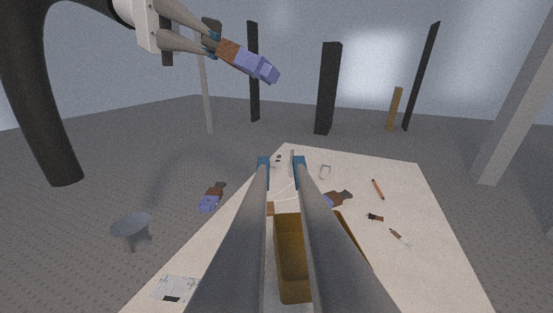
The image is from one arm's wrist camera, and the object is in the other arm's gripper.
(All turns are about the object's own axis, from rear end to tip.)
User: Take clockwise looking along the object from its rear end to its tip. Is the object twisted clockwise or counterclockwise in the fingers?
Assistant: Counterclockwise
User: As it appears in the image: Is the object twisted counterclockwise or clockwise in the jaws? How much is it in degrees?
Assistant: 24.5 degrees clockwise
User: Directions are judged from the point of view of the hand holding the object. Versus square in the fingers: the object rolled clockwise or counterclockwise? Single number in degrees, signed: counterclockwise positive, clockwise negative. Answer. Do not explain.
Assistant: +24.5
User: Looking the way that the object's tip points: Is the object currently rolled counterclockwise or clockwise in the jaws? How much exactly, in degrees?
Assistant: 24.5 degrees counterclockwise
